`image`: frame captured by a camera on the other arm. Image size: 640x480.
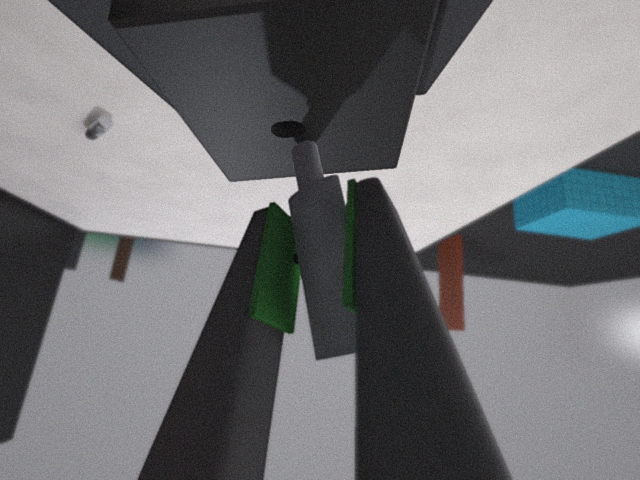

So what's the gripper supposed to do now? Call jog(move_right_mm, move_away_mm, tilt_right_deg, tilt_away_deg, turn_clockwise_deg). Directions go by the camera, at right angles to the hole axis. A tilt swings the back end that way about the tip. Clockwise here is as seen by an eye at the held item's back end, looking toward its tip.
jog(-2.8, -4.0, -8, 2, 33)

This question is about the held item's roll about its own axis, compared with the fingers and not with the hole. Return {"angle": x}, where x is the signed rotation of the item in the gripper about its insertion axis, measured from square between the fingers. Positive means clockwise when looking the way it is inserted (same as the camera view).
{"angle": -9.2}

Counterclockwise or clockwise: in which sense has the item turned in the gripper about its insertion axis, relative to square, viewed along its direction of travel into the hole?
Counterclockwise
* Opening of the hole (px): [287, 129]
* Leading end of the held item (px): [303, 148]
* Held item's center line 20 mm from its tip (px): [324, 250]
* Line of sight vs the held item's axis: 54.9 deg
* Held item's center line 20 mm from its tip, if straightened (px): [307, 253]
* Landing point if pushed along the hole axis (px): [303, 143]
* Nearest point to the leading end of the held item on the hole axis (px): [288, 135]
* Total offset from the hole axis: 4.9 mm
